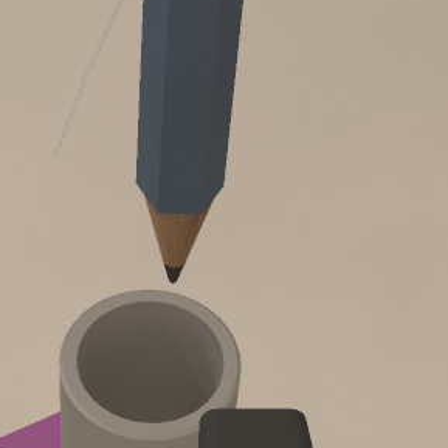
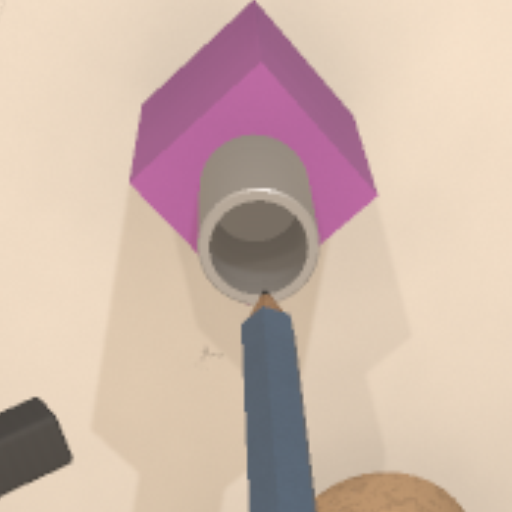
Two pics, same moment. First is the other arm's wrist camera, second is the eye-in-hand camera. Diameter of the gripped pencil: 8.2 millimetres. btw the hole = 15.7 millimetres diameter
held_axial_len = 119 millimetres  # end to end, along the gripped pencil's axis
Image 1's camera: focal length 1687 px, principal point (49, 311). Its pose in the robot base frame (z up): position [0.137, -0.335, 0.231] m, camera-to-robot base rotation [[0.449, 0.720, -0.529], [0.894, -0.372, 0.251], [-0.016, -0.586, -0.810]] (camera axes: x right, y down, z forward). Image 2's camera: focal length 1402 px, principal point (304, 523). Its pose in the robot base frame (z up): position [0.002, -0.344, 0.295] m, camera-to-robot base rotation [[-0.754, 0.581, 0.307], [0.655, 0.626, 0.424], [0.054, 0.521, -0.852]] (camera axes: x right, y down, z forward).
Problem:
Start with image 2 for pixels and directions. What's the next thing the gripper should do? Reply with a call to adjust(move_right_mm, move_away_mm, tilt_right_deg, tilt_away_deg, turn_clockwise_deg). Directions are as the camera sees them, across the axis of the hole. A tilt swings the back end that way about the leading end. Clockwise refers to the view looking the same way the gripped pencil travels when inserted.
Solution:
adjust(-0.5, -1.8, 0, 0, 0)
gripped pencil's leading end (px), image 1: (172, 280)
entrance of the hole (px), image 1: (150, 360)
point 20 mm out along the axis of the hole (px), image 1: (156, 245)
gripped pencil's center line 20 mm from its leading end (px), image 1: (182, 146)
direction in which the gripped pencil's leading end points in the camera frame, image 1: [0.02, 0.59, 0.81]
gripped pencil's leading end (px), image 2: (265, 292)
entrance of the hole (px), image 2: (258, 248)
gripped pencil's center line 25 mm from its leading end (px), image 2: (271, 362)
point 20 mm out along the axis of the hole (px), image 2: (262, 296)
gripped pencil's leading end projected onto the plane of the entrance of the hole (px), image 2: (262, 258)
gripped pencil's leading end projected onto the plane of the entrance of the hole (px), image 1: (167, 359)
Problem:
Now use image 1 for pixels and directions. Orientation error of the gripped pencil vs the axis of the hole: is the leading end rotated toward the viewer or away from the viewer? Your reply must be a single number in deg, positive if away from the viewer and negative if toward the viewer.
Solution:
0
